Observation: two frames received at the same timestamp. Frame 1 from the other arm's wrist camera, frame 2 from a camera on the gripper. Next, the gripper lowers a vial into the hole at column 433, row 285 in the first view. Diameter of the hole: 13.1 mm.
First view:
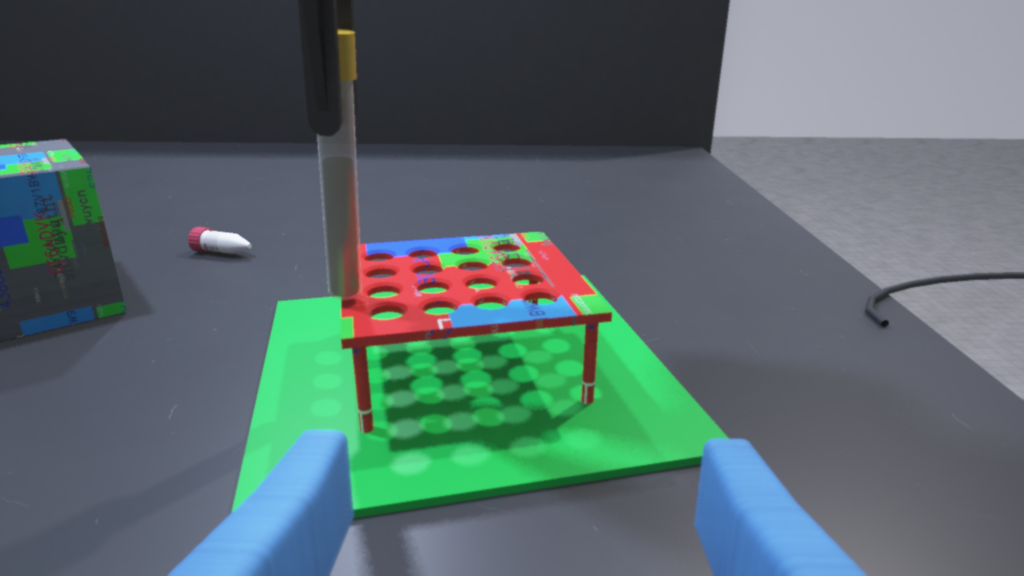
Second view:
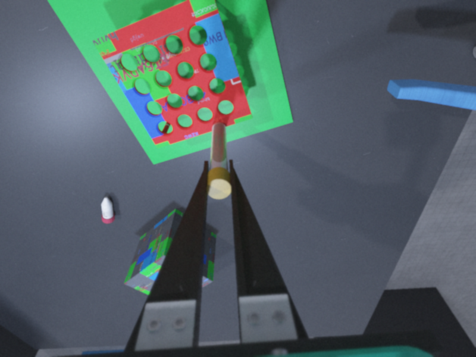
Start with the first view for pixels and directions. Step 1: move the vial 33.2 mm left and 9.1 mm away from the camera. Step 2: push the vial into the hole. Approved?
No. That move goes the wrong way. Swing the vial's tail end 2.5° left and 3.6° away from the camera, pivoting on its tip. Move the vial 33.2 mm right and 9.1 mm away from the camera. Then push it straight in.
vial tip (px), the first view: [345, 293]
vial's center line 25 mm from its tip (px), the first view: [341, 230]
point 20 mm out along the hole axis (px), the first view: [431, 237]
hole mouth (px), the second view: [195, 94]
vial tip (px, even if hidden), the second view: [219, 128]
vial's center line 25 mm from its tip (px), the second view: [219, 140]
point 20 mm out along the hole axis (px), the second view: [192, 103]
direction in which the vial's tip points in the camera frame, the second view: [-0.06, -0.56, 0.83]
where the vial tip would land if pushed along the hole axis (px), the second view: [219, 126]
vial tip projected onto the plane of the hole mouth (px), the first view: [346, 300]
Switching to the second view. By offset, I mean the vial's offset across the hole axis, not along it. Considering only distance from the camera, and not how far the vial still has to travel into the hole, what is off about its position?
It is too far from the camera
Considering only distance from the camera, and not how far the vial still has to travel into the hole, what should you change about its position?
Move it closer to the camera
